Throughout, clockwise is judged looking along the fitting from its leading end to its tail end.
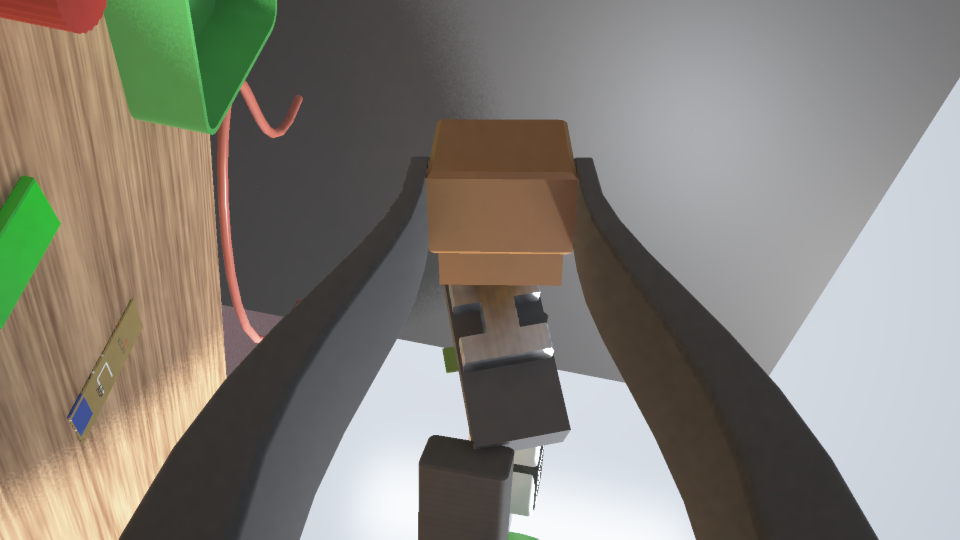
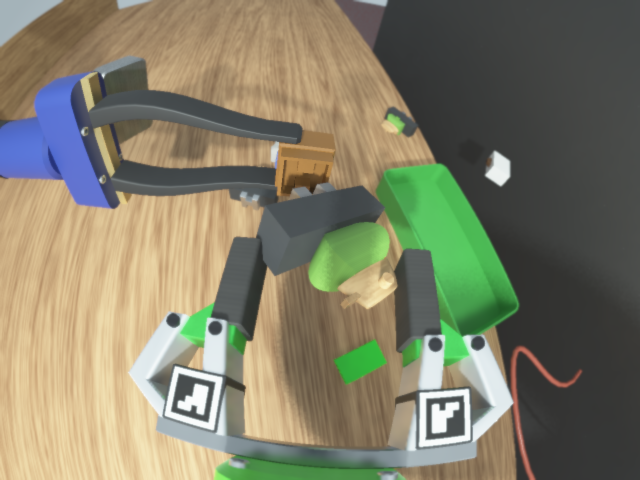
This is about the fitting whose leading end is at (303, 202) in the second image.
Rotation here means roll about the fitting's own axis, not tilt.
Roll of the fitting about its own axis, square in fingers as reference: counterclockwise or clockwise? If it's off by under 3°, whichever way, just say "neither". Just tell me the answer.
counterclockwise
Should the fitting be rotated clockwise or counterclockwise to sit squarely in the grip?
clockwise
